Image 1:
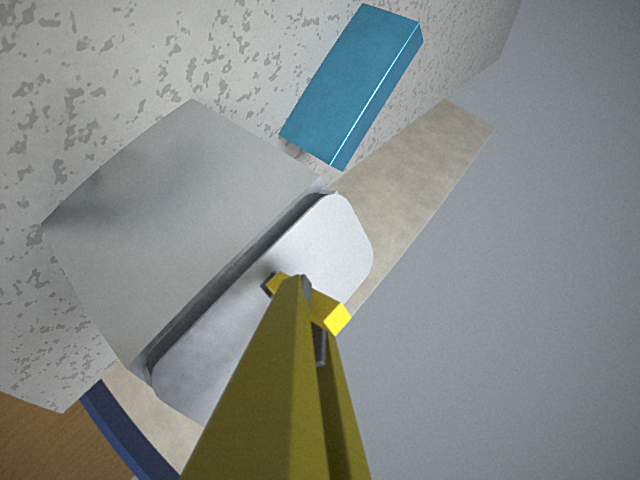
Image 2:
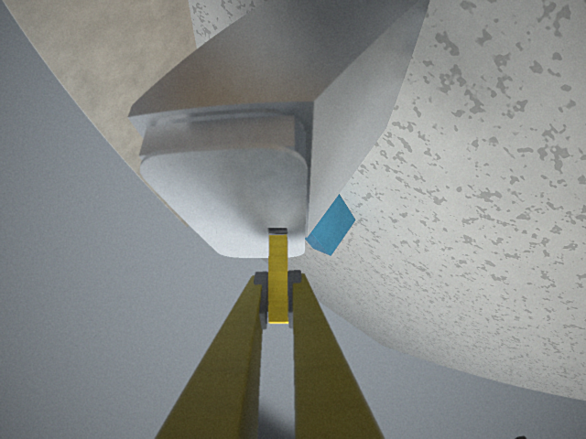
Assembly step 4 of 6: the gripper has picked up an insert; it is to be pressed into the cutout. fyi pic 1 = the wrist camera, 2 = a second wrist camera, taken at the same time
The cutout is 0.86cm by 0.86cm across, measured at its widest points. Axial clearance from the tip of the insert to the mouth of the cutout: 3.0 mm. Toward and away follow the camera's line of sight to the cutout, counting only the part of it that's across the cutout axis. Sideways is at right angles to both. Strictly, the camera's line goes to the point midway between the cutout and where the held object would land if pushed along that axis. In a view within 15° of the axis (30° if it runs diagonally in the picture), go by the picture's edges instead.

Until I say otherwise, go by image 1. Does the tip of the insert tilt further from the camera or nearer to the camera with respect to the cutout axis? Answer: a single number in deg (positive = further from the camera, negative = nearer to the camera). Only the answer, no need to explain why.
+1

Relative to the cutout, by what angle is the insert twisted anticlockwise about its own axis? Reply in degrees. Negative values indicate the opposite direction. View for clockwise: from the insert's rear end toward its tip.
0
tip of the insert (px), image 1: (278, 284)
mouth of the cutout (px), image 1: (272, 285)
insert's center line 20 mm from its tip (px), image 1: (304, 300)
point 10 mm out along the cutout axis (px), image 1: (285, 292)
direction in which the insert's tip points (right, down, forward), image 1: [-0.59, -0.19, 0.78]
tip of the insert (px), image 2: (278, 238)
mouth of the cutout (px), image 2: (277, 230)
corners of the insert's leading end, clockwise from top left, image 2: (268, 235), (287, 234), (287, 240), (270, 241)
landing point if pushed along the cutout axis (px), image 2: (278, 231)
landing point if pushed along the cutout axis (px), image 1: (274, 282)

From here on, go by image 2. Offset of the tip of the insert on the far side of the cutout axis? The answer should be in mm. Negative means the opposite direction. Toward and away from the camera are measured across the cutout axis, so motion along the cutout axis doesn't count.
+1

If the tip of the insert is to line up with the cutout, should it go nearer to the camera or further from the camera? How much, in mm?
1 mm nearer
